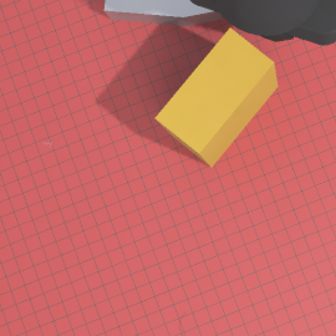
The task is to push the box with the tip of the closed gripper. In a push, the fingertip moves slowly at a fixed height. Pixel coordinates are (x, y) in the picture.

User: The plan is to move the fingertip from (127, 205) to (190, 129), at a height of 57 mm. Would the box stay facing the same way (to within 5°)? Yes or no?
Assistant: Yes
